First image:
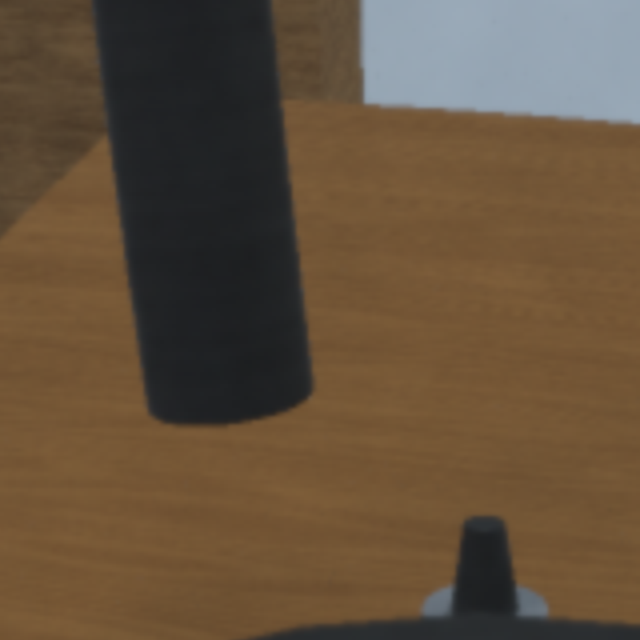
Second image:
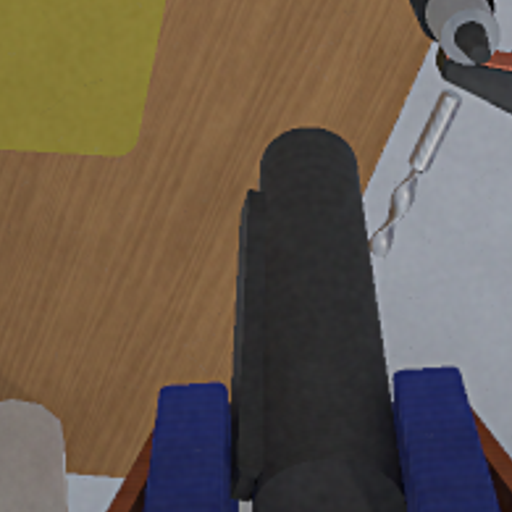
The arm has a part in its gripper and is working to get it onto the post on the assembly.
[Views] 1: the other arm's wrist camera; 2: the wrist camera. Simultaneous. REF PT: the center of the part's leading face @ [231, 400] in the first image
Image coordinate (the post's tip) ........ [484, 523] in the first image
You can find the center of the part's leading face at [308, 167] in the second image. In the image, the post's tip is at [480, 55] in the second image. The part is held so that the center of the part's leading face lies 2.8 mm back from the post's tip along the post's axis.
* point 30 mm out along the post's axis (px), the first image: [481, 104]
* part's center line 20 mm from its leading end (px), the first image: [201, 170]
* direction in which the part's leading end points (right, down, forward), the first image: [0.09, 0.93, 0.35]
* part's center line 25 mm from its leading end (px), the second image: [315, 289]
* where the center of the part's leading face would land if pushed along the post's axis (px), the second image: [307, 157]
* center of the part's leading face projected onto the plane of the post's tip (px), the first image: [233, 430]

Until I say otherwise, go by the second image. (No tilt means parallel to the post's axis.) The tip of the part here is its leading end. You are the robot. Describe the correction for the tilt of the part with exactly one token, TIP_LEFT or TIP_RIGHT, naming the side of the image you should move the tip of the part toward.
TIP_LEFT

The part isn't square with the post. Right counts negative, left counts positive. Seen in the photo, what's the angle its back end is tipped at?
2°

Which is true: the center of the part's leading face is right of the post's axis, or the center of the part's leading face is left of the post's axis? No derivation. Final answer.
left

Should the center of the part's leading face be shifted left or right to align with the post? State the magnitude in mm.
29.0 mm right

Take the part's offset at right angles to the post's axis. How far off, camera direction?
8.5 mm too far from the camera.

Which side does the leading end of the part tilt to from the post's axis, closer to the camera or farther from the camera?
closer

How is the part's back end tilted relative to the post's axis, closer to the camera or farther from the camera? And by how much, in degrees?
4 degrees farther

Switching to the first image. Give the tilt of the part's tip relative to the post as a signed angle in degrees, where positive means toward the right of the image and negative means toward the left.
+4°

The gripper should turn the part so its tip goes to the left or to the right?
So the tip goes to the left.
